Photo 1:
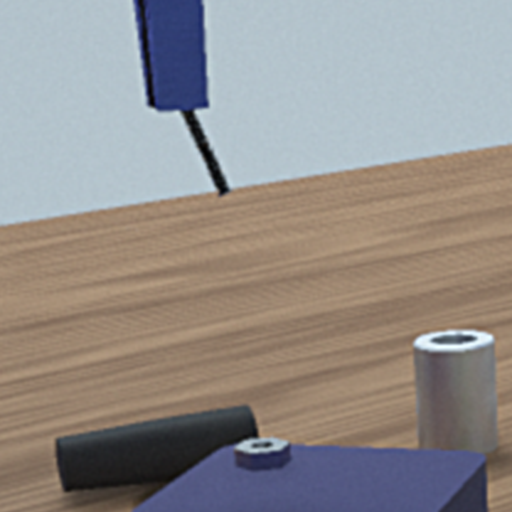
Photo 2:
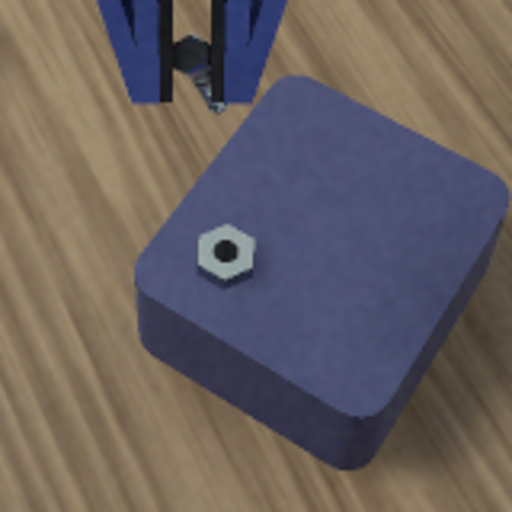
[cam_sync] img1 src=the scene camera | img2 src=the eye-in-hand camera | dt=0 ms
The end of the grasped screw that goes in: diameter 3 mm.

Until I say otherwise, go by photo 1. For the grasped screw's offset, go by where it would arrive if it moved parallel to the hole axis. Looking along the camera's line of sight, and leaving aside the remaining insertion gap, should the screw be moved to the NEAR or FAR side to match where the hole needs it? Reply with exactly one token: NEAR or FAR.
NEAR
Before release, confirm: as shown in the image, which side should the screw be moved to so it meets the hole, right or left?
Right
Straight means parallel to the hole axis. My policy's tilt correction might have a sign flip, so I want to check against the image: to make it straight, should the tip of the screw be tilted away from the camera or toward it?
The tip should be tilted away from the camera.
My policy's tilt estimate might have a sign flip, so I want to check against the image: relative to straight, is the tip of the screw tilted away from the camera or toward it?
The tip is tilted toward the camera.
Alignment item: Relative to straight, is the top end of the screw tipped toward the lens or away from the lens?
The top end is tipped 7° away from the lens.
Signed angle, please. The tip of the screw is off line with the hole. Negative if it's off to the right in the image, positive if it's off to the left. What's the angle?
-20°
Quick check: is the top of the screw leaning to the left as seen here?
Yes.
